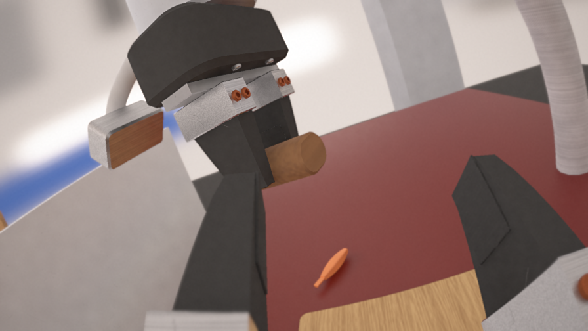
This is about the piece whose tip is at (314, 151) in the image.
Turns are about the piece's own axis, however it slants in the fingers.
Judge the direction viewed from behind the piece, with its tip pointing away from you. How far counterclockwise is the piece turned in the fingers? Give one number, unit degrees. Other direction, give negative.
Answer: -5

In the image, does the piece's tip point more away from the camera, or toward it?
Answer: toward

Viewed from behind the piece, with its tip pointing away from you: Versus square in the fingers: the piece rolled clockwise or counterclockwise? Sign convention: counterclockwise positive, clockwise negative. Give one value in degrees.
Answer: -5
